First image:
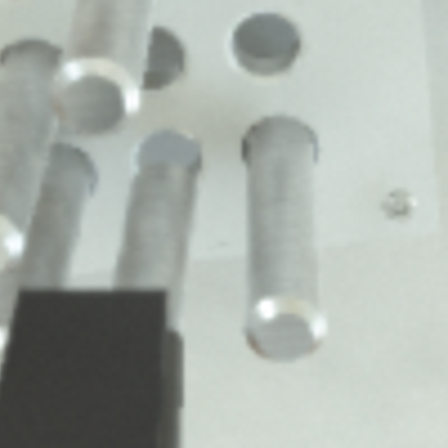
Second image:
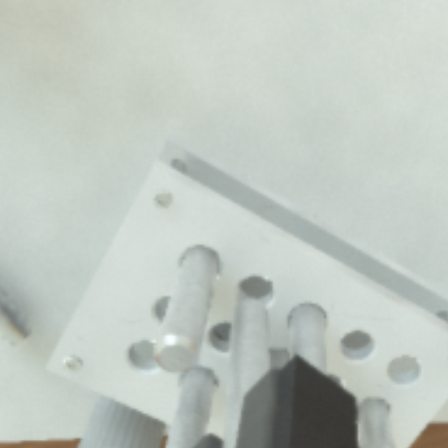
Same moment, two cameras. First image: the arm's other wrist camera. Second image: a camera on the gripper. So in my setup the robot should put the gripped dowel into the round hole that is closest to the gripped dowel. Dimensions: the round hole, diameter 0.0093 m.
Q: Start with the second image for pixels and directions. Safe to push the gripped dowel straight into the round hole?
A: No. Tilt the gripped dowel's rear end 3° left, pivoting on its tip. Shift the gripped dowel 0.7 mm right and 1.2 mm toward the camera. Then push it straight in.
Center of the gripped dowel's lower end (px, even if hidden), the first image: [165, 186]
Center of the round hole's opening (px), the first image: [169, 162]
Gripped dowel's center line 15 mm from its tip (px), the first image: [155, 249]
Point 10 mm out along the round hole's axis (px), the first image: [165, 198]
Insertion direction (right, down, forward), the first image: [-0.02, -0.51, 0.86]
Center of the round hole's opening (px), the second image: [255, 293]
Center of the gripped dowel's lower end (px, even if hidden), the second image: [250, 313]
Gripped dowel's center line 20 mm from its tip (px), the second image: [249, 354]
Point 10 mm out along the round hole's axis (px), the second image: [253, 311]
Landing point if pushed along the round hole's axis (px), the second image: [252, 297]
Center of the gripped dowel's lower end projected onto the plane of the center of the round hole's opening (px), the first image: [169, 154]
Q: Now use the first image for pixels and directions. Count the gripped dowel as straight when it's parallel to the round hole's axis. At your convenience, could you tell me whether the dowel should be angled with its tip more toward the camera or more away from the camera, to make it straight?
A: Away
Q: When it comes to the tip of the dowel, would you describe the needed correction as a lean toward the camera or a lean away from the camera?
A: Away
